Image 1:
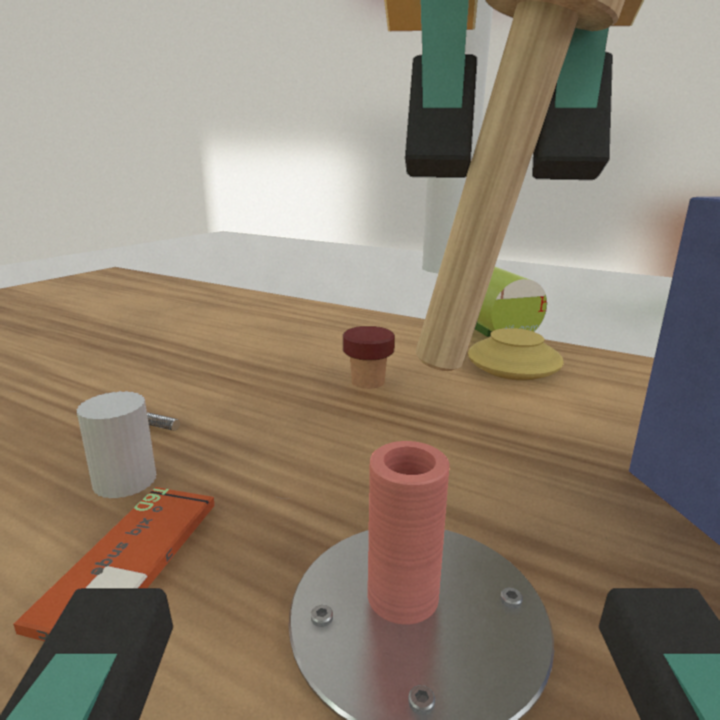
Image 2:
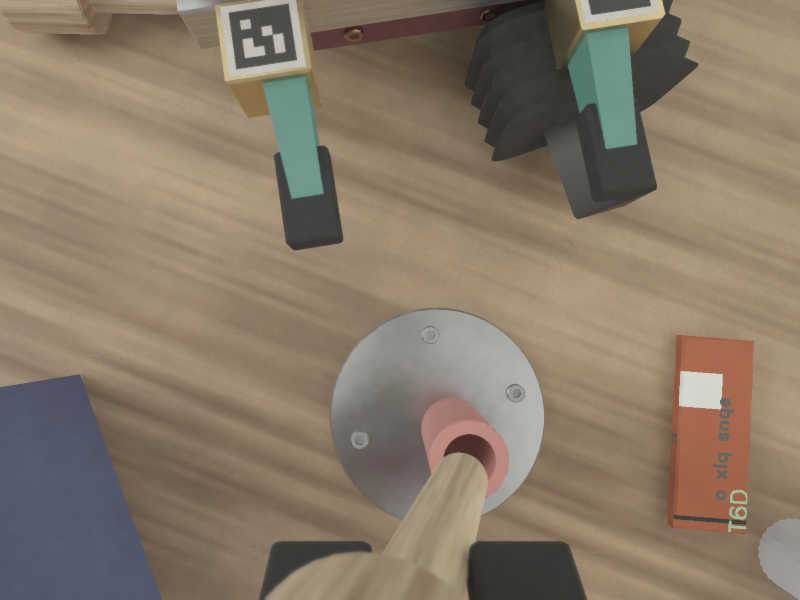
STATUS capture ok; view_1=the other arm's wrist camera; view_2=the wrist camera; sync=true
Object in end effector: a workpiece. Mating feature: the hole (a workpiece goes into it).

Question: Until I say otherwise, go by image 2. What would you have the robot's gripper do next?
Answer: Swing the workpiece's tail end 13° right, pivoting on its tip. Move the workpiece 4.6 mm right and 2.7 mm down in the image. Then slide it straight in.
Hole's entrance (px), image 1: (409,460)
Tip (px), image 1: (437,362)
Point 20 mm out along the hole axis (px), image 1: (413,376)
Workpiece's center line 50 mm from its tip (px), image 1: (524,84)
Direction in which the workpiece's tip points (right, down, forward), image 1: [-0.23, 0.89, 0.39]
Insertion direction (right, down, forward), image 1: [-0.01, 0.93, 0.36]
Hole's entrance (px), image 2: (469,460)
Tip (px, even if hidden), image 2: (461,478)
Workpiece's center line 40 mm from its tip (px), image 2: (421,576)
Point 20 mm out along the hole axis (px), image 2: (483,487)
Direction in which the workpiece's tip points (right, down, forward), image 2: [0.22, 0.06, 0.97]
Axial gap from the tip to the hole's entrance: 24.5 mm
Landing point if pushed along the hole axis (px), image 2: (448,448)
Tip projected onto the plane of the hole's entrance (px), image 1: (430,469)
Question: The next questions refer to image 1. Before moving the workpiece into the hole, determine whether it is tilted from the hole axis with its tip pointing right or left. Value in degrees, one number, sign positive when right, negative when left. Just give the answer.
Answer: -13
